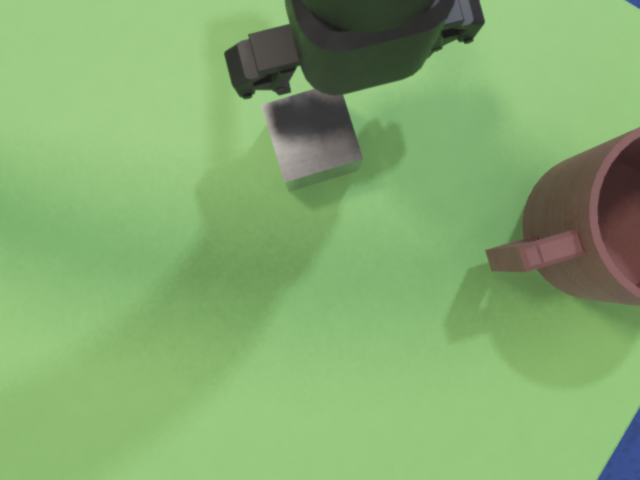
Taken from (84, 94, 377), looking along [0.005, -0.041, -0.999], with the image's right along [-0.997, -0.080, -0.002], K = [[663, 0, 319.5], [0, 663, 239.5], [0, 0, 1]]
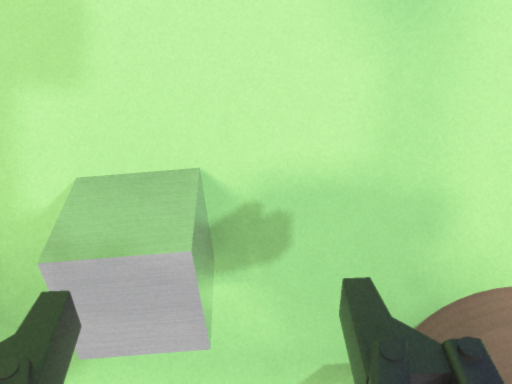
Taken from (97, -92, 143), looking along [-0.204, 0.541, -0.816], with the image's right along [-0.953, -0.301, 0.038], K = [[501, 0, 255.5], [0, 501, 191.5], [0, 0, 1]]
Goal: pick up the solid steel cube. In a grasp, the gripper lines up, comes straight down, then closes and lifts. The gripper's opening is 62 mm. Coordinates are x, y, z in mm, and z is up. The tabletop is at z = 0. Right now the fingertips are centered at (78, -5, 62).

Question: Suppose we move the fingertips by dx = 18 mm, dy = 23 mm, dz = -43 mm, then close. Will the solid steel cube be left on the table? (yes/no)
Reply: no

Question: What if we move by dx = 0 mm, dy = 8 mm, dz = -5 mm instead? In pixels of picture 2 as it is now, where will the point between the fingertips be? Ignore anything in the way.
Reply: (201, 309)

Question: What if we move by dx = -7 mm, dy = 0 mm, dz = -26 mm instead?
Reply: (235, 237)
